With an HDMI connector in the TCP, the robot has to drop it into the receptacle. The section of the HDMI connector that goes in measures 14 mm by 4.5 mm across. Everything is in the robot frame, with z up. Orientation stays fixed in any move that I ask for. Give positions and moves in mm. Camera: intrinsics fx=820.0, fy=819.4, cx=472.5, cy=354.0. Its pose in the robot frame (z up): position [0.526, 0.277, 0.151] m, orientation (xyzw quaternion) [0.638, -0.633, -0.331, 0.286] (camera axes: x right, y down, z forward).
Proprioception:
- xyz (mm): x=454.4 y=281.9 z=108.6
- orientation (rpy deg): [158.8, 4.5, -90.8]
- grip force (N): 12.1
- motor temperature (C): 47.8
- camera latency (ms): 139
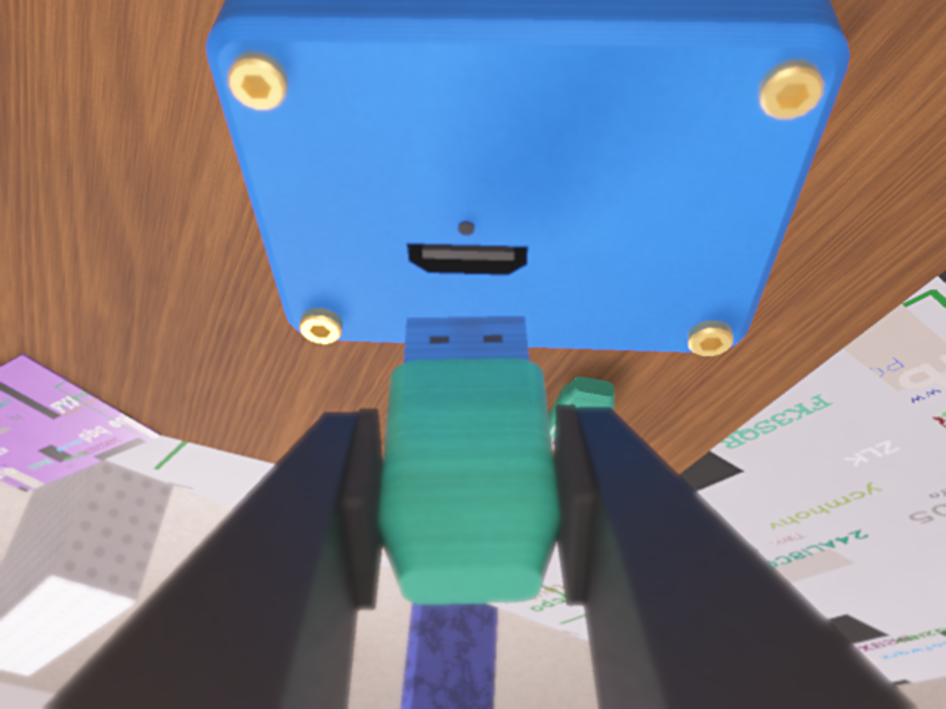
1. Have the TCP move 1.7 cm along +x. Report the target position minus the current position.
x=17.0 y=0.0 z=0.0
